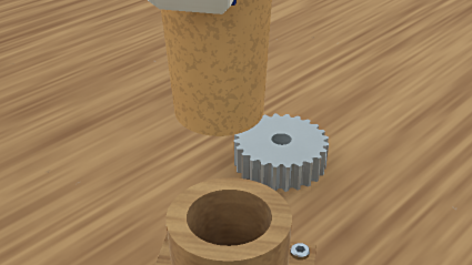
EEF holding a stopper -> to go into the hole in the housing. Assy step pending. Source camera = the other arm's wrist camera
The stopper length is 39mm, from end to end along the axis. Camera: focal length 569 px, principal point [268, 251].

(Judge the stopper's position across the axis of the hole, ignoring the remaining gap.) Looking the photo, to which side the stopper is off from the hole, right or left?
Left

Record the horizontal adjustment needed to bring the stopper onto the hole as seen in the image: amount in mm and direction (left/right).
1.7 mm right

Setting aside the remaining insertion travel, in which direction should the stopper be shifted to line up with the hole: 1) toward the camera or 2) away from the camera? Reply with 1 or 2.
1

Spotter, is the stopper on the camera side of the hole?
No

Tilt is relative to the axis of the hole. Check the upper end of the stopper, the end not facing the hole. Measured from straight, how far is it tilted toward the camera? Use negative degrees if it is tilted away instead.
2°

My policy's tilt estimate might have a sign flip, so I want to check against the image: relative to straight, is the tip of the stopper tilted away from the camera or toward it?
The tip is tilted away from the camera.

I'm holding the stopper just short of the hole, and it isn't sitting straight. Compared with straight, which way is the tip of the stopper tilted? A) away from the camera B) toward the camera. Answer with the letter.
A
